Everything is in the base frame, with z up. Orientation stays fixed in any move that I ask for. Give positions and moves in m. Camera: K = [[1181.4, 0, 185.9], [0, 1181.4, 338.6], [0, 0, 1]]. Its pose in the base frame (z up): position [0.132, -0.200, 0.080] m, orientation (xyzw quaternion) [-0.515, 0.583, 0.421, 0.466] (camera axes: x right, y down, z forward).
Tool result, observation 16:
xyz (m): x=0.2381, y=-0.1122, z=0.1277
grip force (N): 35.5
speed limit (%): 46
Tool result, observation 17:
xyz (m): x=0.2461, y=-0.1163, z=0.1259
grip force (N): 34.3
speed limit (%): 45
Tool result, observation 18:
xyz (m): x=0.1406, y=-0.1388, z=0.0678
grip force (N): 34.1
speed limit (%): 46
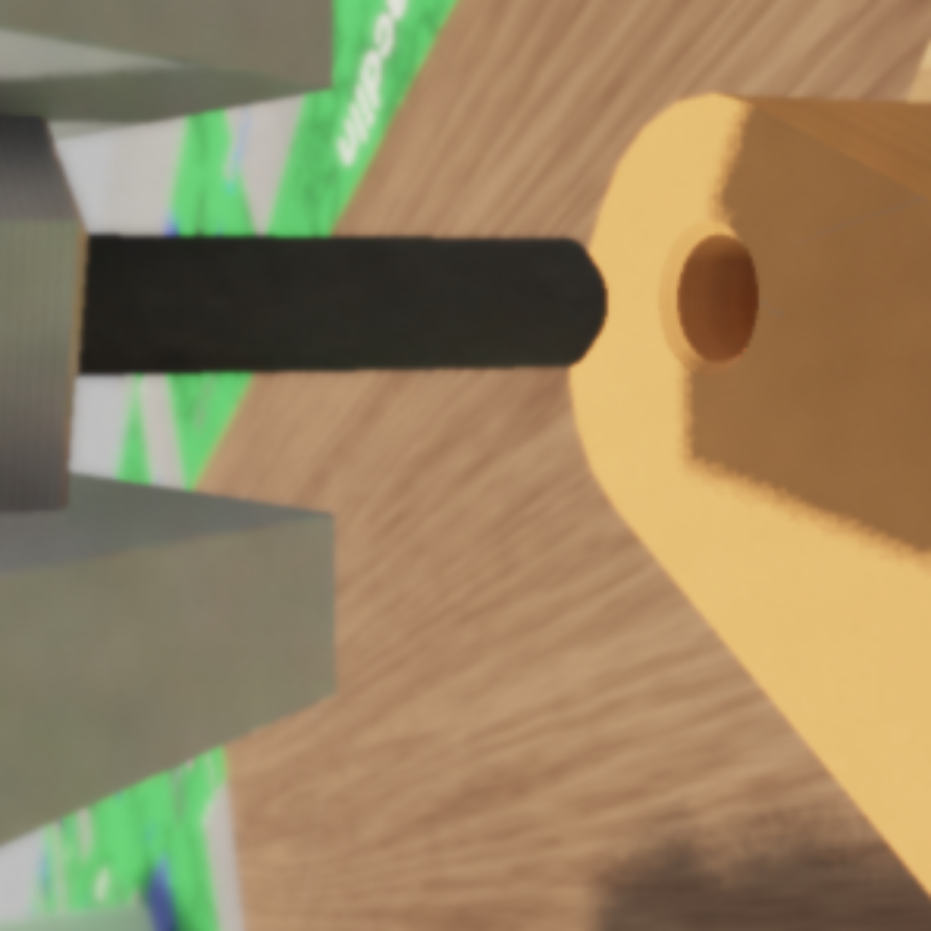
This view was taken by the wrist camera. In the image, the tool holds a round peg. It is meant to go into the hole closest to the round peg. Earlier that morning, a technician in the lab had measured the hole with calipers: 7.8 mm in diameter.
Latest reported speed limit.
46%
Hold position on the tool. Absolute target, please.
x=0.1406, y=-0.1388, z=0.0678
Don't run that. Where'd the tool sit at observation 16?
x=0.2381, y=-0.1122, z=0.1277
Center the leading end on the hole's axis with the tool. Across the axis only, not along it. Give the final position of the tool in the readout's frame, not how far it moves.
x=0.1413, y=-0.1356, z=0.0678
